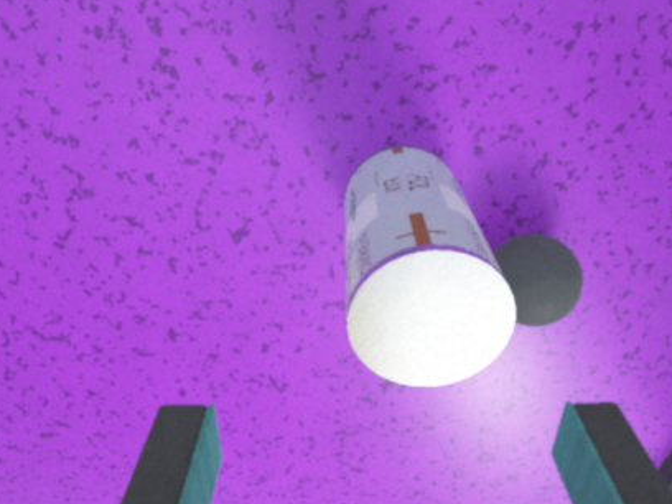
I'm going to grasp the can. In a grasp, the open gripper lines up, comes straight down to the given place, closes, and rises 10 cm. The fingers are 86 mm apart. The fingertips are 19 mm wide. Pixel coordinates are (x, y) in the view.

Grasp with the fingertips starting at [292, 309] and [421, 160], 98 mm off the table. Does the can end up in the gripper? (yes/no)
no
